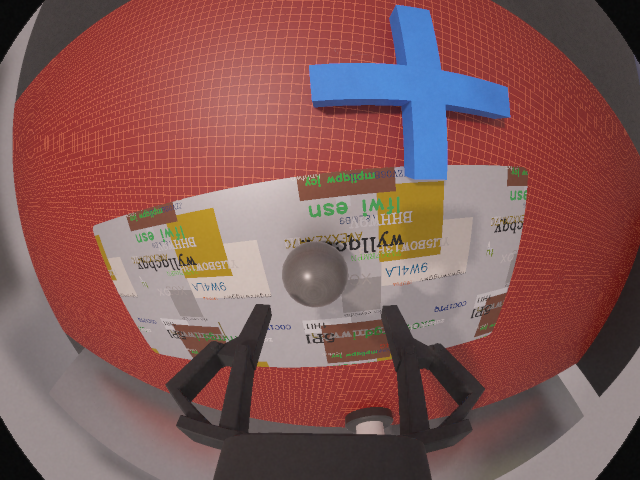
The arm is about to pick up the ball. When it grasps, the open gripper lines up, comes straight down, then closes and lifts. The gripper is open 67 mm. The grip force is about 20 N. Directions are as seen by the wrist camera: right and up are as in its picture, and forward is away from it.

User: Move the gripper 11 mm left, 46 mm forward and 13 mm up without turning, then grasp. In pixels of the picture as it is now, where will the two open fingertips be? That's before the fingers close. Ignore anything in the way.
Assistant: [268, 277] and [353, 278]

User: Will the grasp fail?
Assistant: No.

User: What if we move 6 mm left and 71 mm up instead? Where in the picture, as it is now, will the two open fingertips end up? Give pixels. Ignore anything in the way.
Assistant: [261, 193] and [373, 193]

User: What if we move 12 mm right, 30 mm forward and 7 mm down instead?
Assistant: [295, 307] and [386, 307]

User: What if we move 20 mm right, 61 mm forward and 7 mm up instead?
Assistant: [308, 282] and [385, 282]

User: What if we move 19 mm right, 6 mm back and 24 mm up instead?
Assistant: [301, 273] and [416, 272]

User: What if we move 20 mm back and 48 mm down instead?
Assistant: [270, 393] and [382, 394]

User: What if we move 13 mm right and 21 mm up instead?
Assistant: [292, 278] and [404, 277]

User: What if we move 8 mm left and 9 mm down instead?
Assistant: [259, 324] and [367, 326]

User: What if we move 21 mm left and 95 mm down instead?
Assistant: [254, 419] and [342, 425]
